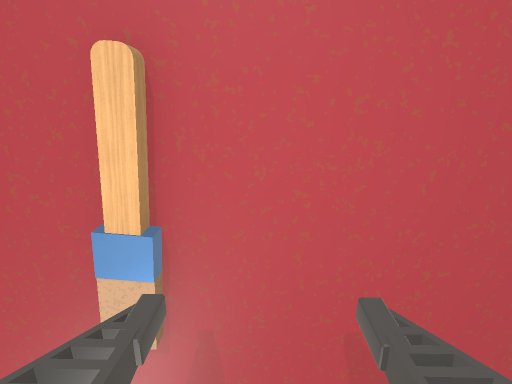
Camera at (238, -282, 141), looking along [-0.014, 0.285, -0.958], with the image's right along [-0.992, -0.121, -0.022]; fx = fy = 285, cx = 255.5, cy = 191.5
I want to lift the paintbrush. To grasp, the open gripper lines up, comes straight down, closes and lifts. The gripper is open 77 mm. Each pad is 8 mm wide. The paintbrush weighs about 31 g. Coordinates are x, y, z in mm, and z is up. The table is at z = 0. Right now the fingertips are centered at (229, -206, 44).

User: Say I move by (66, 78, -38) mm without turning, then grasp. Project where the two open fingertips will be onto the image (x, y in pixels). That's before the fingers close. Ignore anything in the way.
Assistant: (75, 357) and (200, 360)

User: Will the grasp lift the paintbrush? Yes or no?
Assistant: No

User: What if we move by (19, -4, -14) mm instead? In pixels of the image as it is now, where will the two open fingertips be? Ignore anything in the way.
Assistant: (134, 271) and (306, 274)

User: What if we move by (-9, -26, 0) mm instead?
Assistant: (192, 249) and (396, 251)

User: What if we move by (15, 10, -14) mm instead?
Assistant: (142, 298) and (308, 301)

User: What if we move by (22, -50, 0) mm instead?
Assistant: (110, 180) and (327, 182)
